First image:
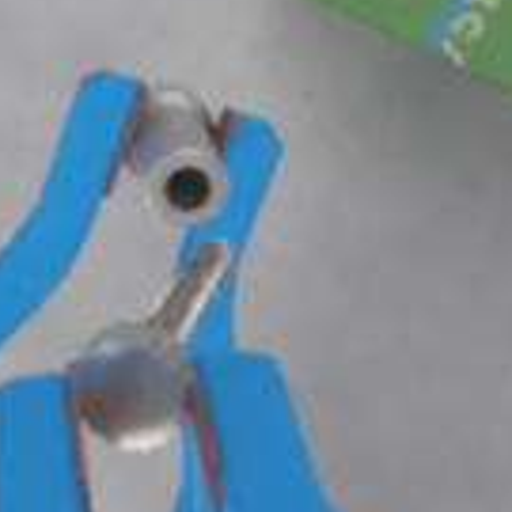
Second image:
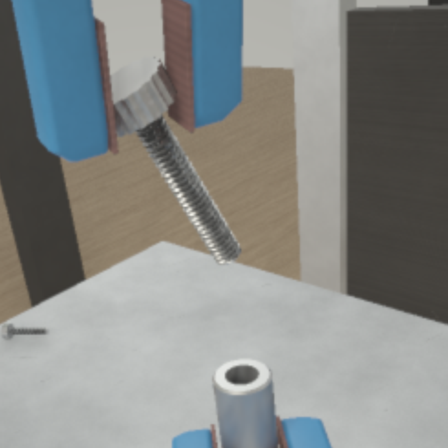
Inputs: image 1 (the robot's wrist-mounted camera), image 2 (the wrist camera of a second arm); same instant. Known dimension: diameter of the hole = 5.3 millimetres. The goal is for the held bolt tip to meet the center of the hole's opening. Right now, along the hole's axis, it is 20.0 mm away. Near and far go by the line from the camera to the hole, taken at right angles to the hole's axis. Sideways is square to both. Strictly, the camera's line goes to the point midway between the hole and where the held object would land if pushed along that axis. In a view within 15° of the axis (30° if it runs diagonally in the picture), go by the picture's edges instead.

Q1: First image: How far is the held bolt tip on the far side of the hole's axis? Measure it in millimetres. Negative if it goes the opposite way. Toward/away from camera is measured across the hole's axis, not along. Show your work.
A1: The first image: tip at x=216, y=256, hole at x=187, y=189
The second image: tip at x=228, y=255, hole at x=241, y=374
Let g be the gap along the axis, d the offset away from the first image's camera, and s the offset to the right in the first image
s ≈ 0.1 mm
In the first image it looks 6.9 mm out along the axis: 0.35 g + 0.94 d = 6.9
In the second image it looks 16.4 mm out along the axis: 0.82 g - 0.41 d + 0.4 s = 16.4
Solving: g = 19.9 mm, d = -0.1 mm
=> -0.1
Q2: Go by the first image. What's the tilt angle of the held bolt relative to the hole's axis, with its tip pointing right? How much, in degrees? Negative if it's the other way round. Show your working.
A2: Tip at x=216, y=256
20 mm back along its center line: x=154, y=351
If it were straight, that would be at x=253, y=345
The difference has a component of 93.2 px left
At about 12.11 px/mm, that's 93.2 / 12.11 = 7.7 mm
Its tail end leans asin(7.7 / 20) = 23° that way, so its tip points right
=> +23
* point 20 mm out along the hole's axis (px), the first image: x=215, y=256
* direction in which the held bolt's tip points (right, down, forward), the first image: [0.40, -0.34, 0.85]
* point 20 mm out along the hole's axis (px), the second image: x=228, y=255
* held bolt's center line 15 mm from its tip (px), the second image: x=177, y=170
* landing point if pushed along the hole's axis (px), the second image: x=242, y=374
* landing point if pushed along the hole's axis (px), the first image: x=188, y=188
